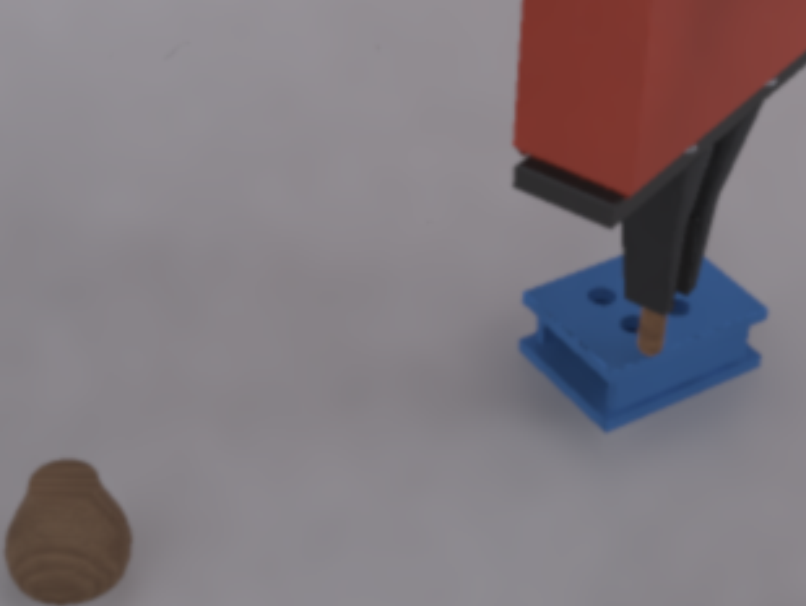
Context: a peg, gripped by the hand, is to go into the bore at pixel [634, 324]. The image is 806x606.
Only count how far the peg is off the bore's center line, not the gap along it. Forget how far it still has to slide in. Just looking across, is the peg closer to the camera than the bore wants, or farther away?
closer
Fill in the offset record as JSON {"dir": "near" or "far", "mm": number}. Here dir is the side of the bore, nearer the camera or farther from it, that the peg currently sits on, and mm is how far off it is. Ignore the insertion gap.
{"dir": "near", "mm": 12}
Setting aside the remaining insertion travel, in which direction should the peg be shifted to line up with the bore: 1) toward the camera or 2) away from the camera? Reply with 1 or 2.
2
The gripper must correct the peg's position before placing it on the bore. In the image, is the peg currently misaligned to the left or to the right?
To the right
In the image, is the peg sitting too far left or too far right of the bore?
Right
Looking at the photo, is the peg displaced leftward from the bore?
No
